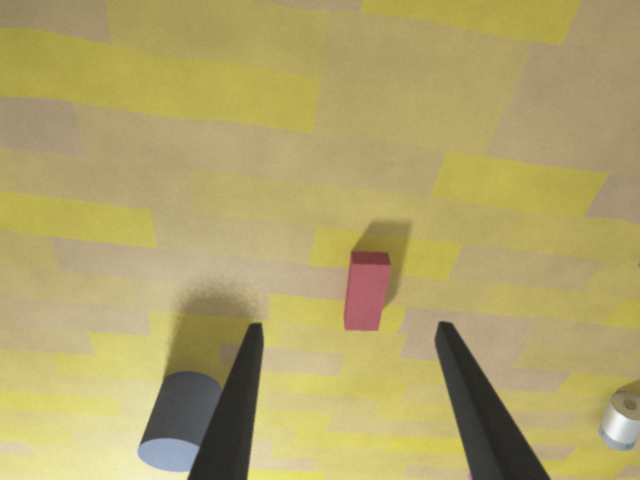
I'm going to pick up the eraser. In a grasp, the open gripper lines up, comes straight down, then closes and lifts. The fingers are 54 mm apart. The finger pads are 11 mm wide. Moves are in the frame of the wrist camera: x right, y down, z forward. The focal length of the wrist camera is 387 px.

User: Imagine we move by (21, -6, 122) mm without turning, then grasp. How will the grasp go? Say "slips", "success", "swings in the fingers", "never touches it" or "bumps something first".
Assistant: success
